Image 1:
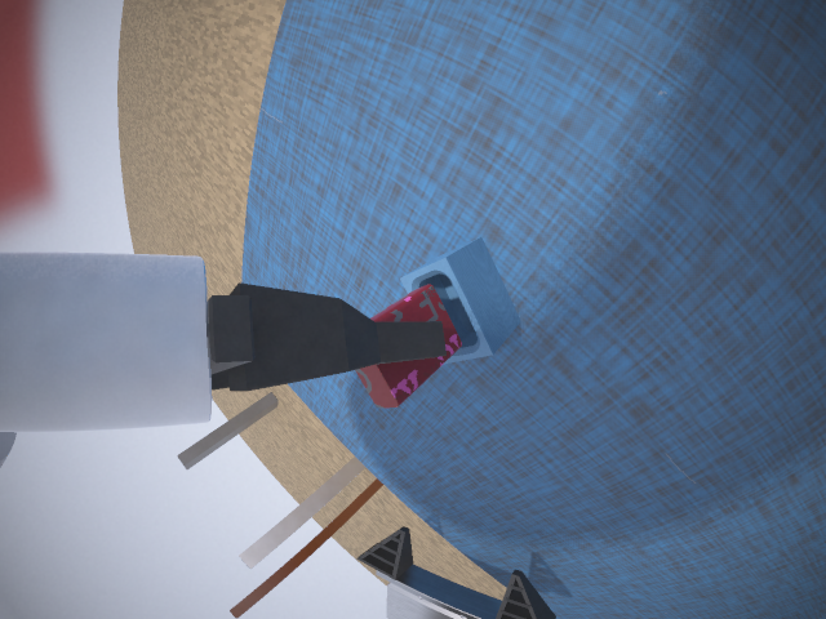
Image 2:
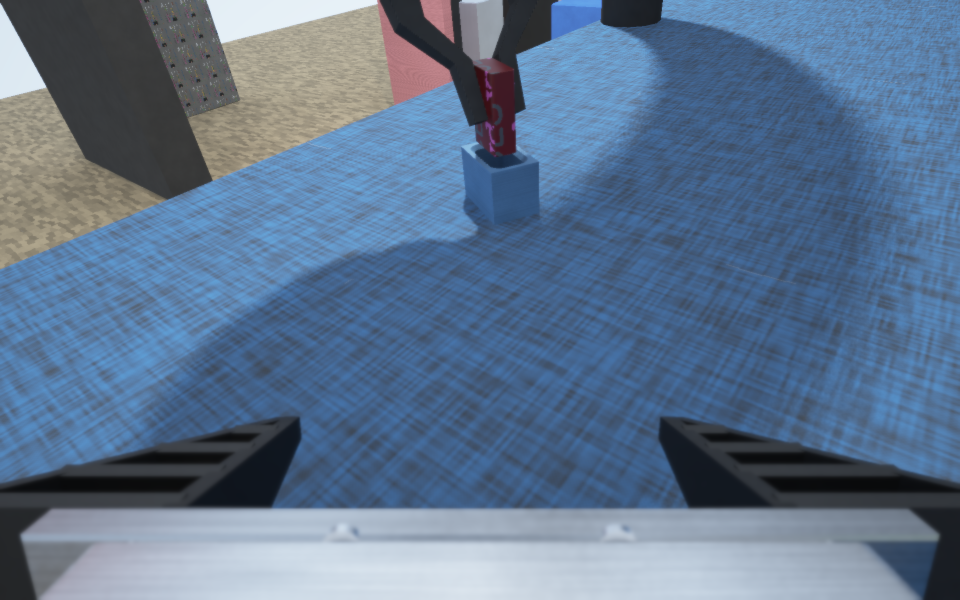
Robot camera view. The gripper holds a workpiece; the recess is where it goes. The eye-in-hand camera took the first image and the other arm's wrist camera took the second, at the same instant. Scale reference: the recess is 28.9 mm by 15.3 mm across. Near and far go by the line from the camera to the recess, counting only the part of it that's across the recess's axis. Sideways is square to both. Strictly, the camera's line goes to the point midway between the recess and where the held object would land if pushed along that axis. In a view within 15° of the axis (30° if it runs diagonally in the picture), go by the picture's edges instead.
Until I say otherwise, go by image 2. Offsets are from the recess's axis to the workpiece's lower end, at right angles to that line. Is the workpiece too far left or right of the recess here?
left
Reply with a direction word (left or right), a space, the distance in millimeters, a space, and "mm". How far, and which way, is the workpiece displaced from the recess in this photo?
left 1.0 mm
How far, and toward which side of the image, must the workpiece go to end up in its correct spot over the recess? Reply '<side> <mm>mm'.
right 1.0mm
